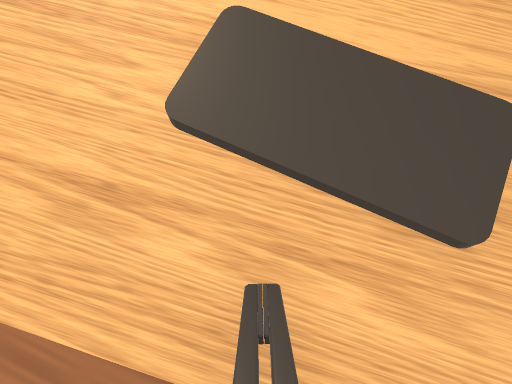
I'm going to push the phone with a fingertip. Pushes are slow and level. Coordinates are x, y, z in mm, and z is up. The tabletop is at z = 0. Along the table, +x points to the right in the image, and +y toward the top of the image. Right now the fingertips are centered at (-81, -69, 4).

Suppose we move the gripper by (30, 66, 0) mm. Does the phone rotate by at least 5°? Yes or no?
No

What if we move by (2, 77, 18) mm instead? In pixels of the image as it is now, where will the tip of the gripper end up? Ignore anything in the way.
(266, 92)

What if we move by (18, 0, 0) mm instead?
(308, 288)
